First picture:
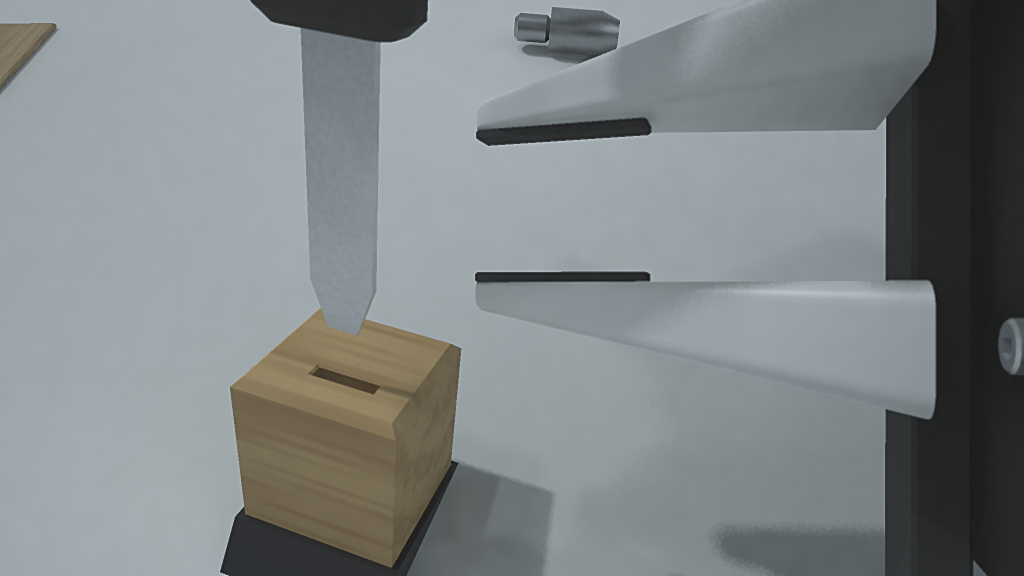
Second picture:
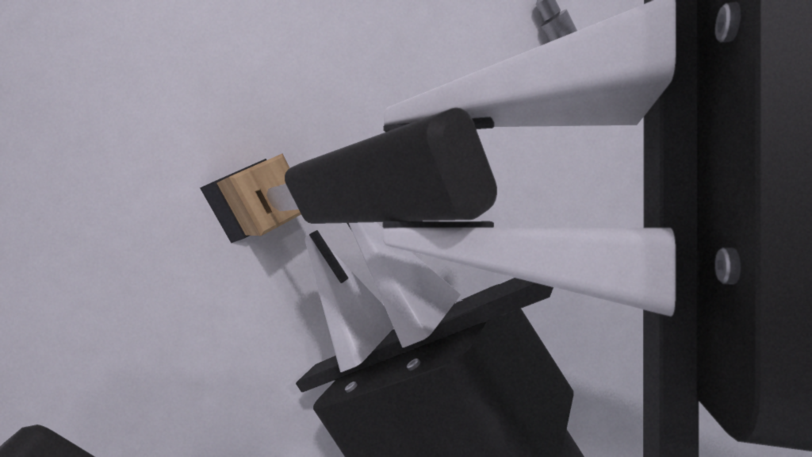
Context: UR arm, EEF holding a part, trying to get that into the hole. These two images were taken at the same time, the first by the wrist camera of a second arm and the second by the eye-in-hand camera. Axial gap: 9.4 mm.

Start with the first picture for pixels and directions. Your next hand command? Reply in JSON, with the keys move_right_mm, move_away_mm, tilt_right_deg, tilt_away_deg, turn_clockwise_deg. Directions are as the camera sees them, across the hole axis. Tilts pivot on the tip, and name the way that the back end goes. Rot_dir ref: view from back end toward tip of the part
{"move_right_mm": 0.3, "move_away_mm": 0.0, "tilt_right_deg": 0, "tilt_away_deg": 0, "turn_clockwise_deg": 0}

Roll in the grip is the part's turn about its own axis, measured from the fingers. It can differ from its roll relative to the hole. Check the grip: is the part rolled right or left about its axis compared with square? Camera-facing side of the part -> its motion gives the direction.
Right
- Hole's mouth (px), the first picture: (346, 378)
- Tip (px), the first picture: (343, 330)
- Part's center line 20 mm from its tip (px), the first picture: (342, 210)
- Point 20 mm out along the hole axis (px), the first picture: (344, 269)
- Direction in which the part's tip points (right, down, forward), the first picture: [-0.11, 0.86, 0.50]
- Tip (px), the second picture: (269, 200)
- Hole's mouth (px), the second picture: (264, 202)
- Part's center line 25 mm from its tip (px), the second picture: (289, 196)
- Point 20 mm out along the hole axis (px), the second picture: (277, 199)
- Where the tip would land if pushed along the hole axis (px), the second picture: (263, 201)
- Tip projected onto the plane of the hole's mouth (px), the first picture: (344, 378)
